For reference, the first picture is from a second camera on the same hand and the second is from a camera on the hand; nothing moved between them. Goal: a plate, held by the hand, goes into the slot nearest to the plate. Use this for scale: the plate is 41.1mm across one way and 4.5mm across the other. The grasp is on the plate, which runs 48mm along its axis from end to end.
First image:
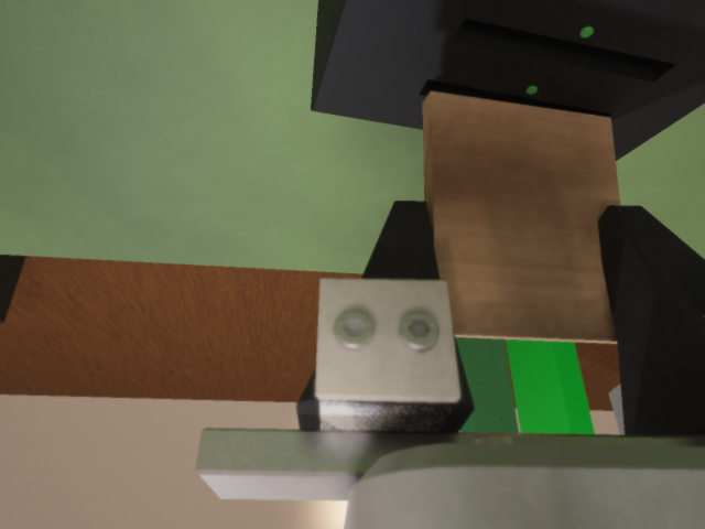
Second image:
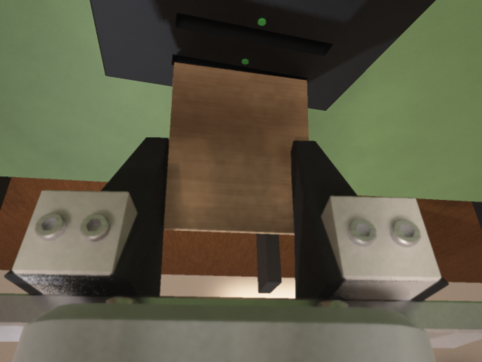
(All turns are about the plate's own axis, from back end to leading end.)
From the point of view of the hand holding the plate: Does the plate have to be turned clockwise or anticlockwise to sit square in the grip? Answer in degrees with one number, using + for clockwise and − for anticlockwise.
-12
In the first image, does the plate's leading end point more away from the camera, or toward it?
away
